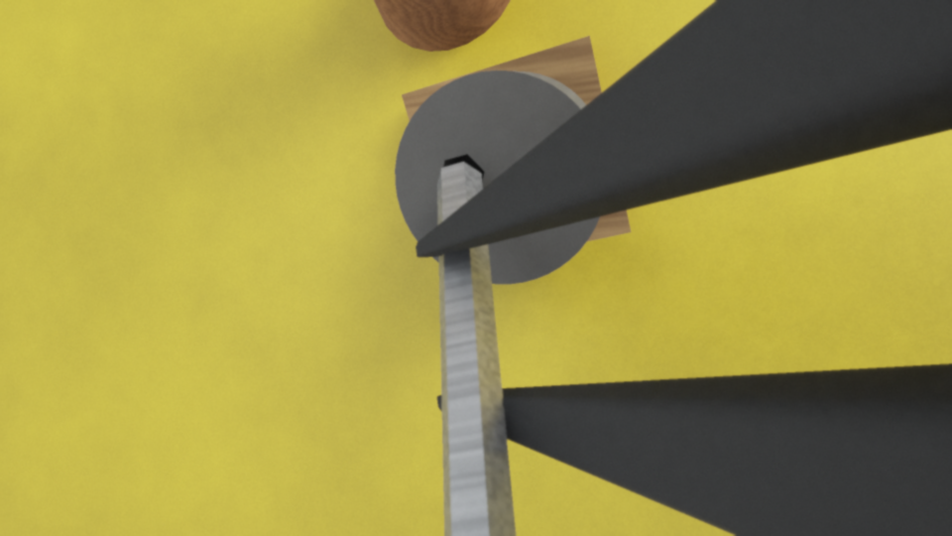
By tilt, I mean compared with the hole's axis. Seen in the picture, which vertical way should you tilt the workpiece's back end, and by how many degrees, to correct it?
Up, 31.5°
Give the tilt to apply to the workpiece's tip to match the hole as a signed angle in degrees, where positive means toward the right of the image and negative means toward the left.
+13.2°
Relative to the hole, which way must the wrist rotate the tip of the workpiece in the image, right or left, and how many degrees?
Right, 13.2 degrees
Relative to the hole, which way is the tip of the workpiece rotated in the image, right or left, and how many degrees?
Left, 13.2 degrees
